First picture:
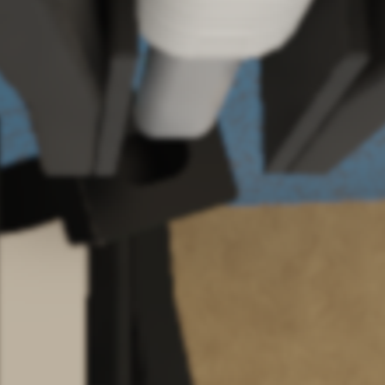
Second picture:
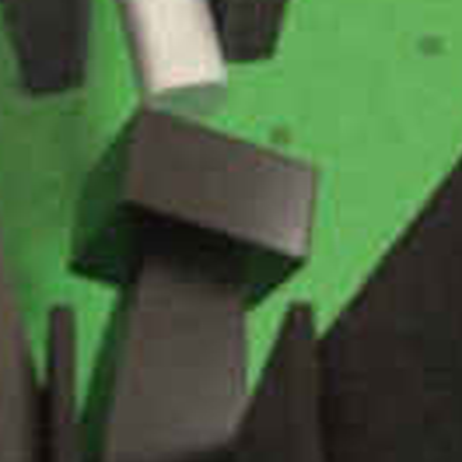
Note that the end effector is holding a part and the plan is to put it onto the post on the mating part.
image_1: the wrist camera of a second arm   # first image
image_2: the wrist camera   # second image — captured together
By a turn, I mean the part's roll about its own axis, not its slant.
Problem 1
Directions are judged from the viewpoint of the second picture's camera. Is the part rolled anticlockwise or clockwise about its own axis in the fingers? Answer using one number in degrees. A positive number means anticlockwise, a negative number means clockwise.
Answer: -18

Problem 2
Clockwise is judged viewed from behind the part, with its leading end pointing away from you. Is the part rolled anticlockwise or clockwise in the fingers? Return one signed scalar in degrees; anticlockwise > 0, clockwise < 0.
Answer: -18
